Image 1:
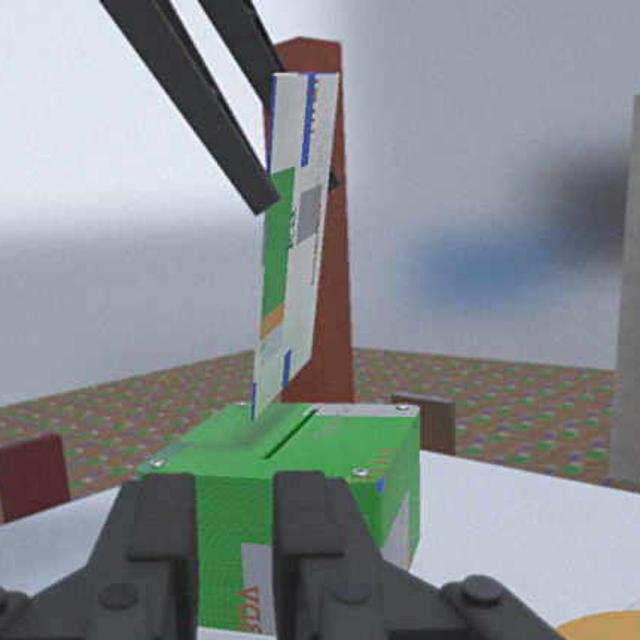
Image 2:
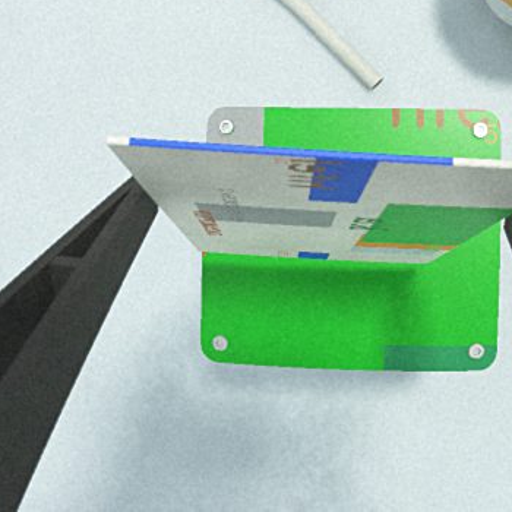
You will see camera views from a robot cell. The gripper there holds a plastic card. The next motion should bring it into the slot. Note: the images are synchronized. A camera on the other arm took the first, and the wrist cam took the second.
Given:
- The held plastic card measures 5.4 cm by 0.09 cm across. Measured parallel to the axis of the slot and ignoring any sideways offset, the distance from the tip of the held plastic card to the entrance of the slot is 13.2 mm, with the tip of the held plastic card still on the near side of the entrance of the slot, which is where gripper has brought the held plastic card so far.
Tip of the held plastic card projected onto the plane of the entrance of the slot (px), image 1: (286, 427)
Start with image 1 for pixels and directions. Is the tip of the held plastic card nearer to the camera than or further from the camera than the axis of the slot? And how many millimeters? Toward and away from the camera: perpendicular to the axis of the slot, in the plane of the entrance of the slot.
Further, 4.2 mm
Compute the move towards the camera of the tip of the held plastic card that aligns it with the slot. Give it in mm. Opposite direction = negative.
4.2
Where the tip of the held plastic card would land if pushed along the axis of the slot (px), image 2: (318, 254)
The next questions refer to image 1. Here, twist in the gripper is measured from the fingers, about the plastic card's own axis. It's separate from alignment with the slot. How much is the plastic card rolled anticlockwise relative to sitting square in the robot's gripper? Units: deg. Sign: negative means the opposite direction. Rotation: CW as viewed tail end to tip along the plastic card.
0
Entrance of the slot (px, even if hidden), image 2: (332, 240)
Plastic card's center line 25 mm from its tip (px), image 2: (319, 240)
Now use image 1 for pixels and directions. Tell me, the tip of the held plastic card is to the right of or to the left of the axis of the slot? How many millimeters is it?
Left, 2.2 mm
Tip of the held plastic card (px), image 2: (313, 257)
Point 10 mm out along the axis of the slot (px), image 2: (329, 242)
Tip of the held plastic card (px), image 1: (283, 386)
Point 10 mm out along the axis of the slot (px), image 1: (291, 399)
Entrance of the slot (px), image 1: (293, 430)
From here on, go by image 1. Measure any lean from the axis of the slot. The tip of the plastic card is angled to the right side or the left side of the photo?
It is angled to the left side.
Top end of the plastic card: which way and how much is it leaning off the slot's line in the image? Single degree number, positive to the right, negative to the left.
8°
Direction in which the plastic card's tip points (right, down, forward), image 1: [-0.06, 0.88, 0.47]
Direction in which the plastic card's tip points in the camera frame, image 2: [-0.07, 0.33, 0.94]
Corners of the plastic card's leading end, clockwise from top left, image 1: (306, 358), (309, 359), (255, 419), (252, 418)
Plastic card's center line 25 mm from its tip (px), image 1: (290, 307)
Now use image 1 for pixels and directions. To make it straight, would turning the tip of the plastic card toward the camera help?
Yes
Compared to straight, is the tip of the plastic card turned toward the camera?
No
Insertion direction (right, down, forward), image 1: [0.07, 0.95, 0.29]
